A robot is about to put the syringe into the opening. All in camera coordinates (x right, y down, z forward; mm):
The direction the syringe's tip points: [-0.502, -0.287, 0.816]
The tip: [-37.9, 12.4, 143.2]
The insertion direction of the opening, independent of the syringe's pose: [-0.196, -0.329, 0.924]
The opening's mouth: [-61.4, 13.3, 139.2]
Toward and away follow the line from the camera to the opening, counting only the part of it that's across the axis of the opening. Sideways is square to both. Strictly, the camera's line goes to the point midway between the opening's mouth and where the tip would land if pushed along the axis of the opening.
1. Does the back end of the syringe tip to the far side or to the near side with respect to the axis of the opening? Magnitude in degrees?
7° to the near side
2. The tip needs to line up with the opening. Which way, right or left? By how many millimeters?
22 mm left
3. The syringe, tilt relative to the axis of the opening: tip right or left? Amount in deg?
17° left
